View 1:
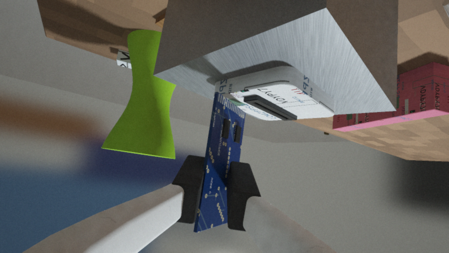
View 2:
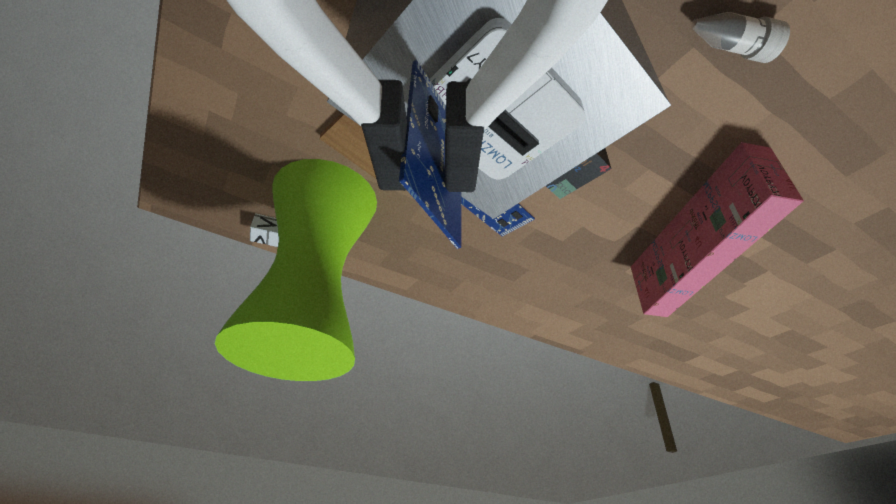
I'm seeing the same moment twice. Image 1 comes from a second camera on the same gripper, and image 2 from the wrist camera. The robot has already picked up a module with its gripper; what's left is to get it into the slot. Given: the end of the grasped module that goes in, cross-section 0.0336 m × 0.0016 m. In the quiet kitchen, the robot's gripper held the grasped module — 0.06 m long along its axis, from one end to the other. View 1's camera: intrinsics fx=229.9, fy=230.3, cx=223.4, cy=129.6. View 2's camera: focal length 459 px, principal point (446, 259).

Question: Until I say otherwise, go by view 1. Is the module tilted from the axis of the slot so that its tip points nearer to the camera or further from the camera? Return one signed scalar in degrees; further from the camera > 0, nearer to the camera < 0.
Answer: 0
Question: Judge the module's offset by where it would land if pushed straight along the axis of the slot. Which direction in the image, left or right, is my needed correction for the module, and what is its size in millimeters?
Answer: Right, 21.9 mm
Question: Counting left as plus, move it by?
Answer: -21.9 mm
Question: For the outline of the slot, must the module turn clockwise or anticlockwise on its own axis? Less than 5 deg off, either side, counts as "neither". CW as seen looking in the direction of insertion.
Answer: anticlockwise
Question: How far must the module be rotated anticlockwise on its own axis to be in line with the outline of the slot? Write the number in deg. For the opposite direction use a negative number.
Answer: 18
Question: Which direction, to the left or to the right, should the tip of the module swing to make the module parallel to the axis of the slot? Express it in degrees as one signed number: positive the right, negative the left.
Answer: 0
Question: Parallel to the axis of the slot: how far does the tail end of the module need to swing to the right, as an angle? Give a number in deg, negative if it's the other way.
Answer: 0
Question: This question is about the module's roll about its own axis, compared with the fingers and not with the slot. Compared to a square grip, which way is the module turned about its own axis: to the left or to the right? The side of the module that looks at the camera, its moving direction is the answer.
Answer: left
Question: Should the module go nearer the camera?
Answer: No
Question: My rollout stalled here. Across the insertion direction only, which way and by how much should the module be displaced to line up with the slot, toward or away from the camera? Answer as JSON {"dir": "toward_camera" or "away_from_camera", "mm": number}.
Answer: {"dir": "away_from_camera", "mm": 15.0}
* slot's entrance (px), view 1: (272, 111)
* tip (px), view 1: (232, 103)
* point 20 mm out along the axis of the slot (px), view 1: (268, 146)
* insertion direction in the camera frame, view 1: [0.14, -0.98, 0.16]
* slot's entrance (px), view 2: (498, 122)
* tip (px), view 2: (438, 97)
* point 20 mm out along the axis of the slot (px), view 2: (501, 155)
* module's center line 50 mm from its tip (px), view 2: (433, 192)
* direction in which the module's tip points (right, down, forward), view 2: [0.02, -0.80, 0.60]
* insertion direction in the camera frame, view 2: [0.02, -0.80, 0.60]
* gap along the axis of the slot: 2.1 mm
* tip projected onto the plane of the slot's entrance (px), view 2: (438, 94)
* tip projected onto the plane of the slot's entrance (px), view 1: (232, 99)
